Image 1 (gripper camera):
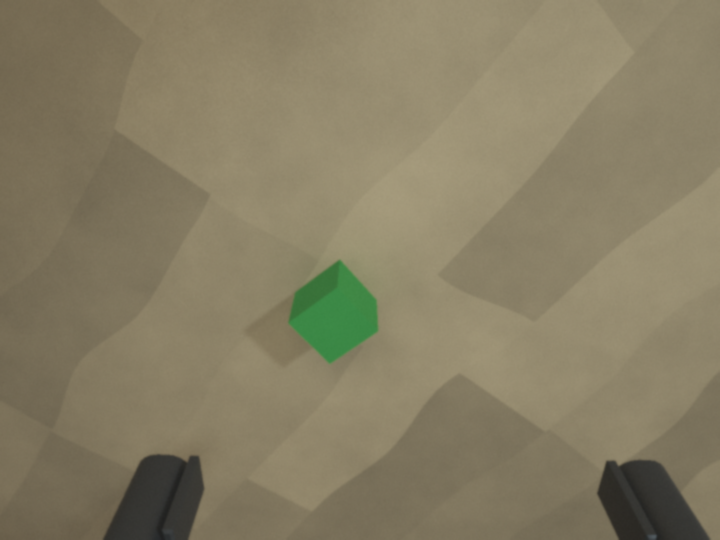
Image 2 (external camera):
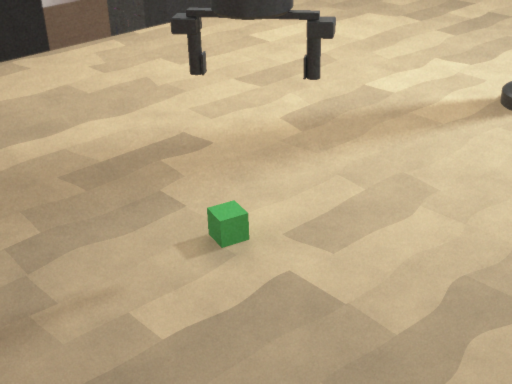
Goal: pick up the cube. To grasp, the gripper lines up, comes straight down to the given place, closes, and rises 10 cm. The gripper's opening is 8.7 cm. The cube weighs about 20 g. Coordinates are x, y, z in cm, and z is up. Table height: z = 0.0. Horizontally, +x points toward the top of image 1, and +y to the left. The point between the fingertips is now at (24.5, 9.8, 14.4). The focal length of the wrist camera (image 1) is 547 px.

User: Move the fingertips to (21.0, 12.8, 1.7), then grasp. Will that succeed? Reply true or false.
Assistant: true

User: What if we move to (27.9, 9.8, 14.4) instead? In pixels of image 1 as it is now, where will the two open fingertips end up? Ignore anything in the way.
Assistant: (179, 341) and (635, 346)

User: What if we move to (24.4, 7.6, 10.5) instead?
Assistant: (316, 369) and (623, 373)

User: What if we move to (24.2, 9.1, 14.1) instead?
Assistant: (239, 470) and (625, 474)

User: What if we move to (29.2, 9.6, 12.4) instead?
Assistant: (207, 237) and (614, 242)

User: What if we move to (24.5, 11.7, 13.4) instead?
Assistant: (131, 440) and (502, 444)

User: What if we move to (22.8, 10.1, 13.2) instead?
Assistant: (213, 482) and (558, 486)
